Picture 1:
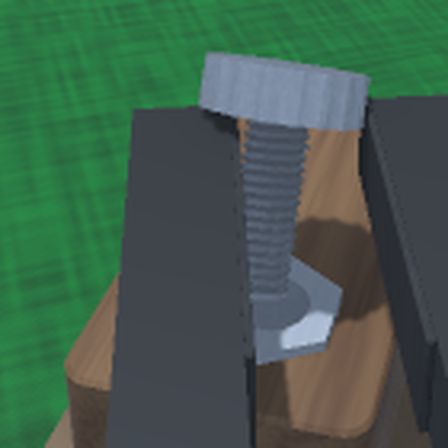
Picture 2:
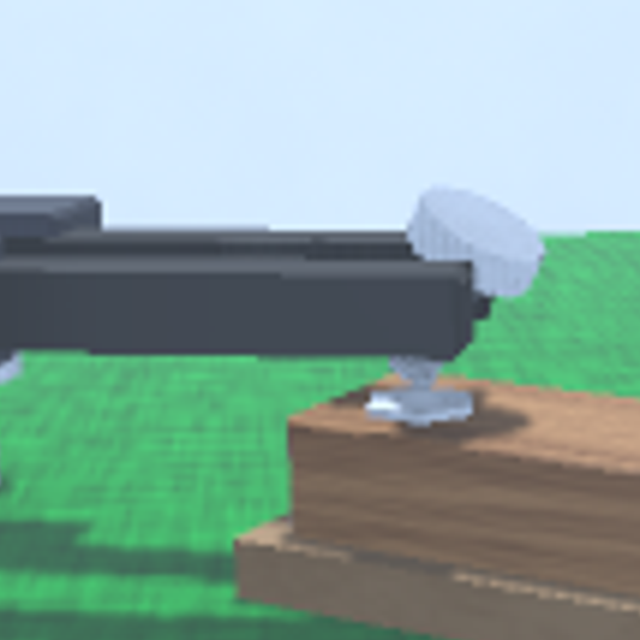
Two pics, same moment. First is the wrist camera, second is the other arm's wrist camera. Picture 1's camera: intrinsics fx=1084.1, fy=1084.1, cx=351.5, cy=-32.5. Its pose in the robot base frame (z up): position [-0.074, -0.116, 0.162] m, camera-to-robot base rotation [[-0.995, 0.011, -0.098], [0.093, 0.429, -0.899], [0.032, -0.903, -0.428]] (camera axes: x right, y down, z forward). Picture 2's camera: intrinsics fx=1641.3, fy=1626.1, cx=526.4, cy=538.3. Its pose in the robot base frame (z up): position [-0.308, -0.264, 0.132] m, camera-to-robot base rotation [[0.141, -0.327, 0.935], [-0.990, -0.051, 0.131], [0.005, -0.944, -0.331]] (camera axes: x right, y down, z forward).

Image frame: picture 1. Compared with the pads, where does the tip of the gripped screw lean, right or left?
Left

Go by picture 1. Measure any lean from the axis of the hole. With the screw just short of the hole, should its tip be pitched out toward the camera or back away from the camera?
Back away from the camera

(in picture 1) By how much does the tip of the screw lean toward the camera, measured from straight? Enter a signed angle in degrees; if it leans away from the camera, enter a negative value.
28°

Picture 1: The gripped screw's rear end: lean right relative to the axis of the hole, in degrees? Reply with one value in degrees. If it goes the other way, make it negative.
+9

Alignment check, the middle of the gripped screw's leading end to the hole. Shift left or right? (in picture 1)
Right

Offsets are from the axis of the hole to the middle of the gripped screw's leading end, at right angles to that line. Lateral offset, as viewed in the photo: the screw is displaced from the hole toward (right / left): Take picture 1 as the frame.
Left

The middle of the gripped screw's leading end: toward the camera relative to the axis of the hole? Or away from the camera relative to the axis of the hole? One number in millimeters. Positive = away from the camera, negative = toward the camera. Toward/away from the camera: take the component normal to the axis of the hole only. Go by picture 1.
-1.9

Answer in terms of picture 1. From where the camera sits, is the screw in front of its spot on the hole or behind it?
in front
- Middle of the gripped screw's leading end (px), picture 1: (254, 290)
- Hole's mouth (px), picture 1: (272, 303)
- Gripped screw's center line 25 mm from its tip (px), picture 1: (286, 75)
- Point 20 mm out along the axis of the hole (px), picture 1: (272, 163)
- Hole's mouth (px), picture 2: (420, 399)
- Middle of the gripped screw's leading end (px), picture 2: (411, 371)
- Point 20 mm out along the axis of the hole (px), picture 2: (418, 265)
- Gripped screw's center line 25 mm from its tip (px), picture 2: (481, 230)
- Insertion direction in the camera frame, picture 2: [0.00, 0.94, 0.33]
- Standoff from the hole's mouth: 3.7 mm
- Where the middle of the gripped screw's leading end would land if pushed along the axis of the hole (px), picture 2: (411, 395)
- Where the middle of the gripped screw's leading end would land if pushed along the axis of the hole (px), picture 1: (254, 314)
